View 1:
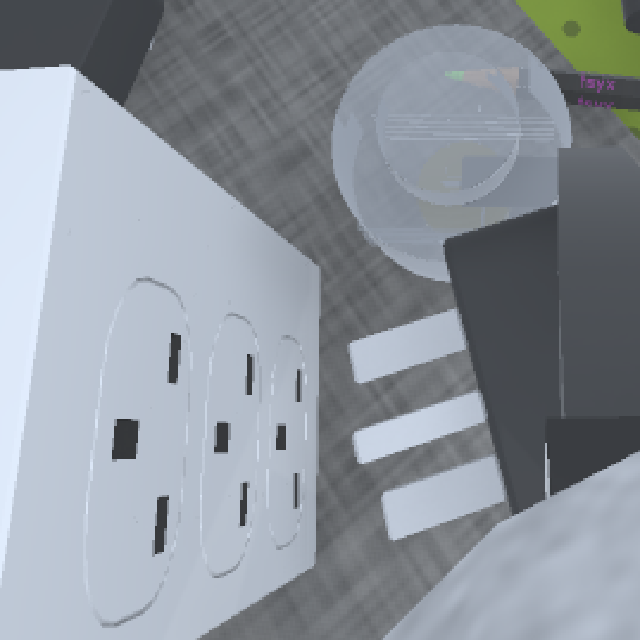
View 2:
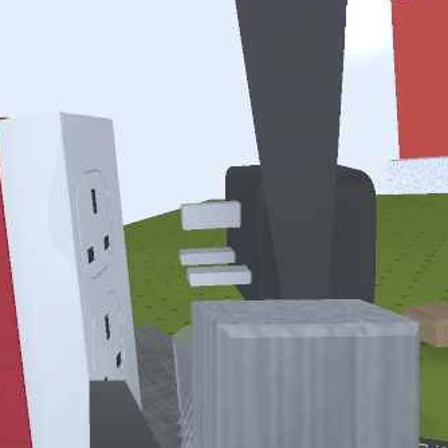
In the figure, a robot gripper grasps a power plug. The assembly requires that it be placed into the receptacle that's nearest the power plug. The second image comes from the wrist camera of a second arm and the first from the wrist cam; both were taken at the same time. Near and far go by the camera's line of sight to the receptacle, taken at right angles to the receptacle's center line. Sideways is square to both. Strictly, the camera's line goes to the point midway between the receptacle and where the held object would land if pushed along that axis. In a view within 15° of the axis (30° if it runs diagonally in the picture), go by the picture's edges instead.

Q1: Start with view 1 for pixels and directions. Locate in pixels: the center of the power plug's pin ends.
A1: [362, 442]
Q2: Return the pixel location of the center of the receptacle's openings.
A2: [145, 438]
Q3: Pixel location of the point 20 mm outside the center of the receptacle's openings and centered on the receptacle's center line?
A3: [286, 426]
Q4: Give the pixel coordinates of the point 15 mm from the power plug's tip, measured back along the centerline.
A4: [460, 409]
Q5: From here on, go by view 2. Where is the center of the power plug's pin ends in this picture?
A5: [182, 239]
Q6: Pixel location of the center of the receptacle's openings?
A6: [96, 222]
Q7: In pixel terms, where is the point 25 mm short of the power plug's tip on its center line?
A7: [260, 234]
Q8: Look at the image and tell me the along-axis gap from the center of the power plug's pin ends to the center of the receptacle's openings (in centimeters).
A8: 2.97
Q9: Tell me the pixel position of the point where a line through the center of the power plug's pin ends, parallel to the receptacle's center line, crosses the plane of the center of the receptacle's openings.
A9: [96, 243]
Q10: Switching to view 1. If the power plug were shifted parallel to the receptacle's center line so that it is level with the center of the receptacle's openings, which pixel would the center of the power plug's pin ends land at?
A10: [160, 460]
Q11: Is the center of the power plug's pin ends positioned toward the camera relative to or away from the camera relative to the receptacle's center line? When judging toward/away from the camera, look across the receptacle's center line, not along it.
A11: Away
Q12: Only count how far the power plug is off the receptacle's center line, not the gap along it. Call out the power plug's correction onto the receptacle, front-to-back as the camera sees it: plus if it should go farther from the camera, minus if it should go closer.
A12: -7.1 mm
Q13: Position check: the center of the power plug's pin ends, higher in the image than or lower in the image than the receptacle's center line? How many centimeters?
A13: 0.30 cm lower
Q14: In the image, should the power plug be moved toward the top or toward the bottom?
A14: Top
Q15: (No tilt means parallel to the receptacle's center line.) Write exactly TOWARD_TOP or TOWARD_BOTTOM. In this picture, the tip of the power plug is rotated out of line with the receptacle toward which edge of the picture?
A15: TOWARD_BOTTOM
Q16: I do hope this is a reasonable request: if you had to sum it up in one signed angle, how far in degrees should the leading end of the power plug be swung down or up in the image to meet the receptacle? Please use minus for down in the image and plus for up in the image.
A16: +13°
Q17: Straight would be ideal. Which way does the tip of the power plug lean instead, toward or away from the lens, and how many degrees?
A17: Toward the lens, 2°
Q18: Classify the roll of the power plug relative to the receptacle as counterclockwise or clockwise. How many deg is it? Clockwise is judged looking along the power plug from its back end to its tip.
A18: 4 degrees counterclockwise
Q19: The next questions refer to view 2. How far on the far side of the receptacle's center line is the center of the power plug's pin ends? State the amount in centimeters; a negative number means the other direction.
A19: -0.17
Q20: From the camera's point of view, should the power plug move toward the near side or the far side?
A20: Toward the far side.
